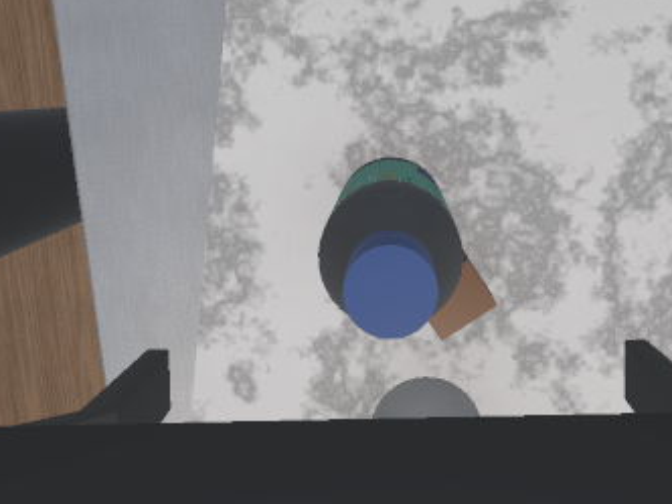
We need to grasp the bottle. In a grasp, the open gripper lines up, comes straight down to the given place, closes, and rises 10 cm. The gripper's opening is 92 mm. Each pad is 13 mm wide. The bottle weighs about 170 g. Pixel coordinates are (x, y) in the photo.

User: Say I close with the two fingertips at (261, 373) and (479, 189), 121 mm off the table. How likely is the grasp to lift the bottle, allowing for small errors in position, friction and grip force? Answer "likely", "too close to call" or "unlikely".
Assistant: likely
